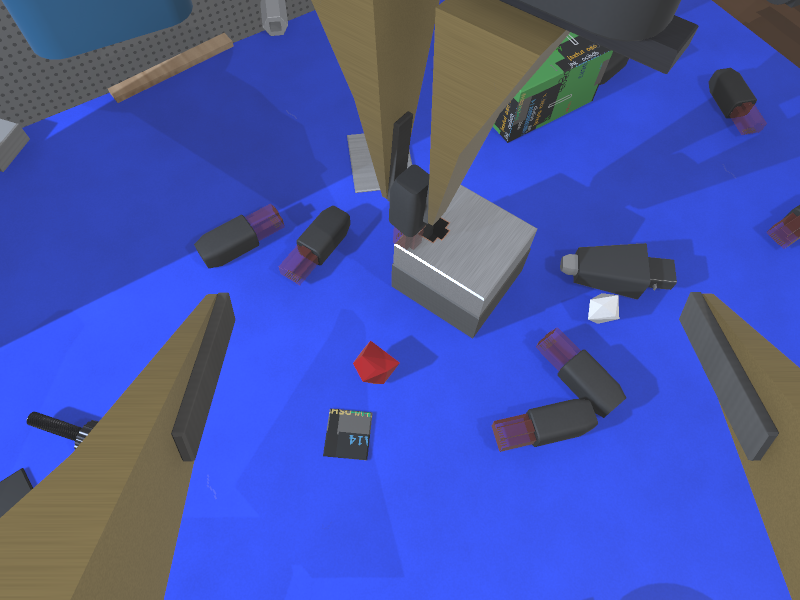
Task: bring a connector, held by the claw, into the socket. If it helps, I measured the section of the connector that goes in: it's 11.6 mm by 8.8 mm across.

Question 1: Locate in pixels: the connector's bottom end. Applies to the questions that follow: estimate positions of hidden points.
[407, 239]
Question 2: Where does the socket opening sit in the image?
[434, 228]
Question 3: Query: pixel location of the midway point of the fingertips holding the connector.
[413, 206]
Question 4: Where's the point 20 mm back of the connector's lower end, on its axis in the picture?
[410, 212]
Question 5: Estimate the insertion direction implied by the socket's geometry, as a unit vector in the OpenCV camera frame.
[-0.02, 0.45, 0.89]
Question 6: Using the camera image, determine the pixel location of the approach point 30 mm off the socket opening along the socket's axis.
[439, 184]
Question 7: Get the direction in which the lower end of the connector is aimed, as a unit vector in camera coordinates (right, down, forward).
[-0.04, 0.43, 0.90]
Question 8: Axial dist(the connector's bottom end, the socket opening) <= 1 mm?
yes
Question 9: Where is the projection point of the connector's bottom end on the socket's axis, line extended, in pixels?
[434, 227]
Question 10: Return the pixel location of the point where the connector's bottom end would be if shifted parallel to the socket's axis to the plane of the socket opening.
[407, 239]
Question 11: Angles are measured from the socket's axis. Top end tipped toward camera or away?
toward
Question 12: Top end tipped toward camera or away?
toward
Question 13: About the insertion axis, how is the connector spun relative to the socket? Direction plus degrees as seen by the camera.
CW 7°
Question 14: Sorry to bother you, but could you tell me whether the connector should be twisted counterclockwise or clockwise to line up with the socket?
Counterclockwise
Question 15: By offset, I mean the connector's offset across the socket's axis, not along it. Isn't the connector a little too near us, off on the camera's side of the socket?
Yes
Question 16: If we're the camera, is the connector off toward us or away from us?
toward us
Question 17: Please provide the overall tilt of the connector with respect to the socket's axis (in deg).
2
